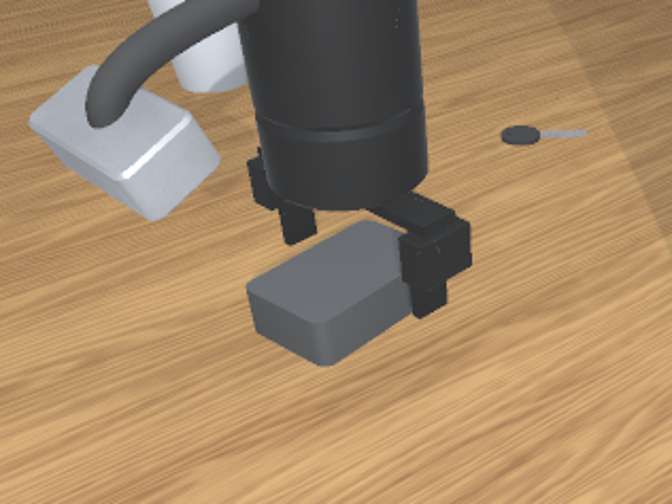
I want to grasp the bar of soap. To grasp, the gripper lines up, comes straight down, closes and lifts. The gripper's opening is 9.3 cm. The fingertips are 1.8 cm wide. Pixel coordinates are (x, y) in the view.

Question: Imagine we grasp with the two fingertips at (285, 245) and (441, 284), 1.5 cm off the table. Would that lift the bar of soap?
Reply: Yes
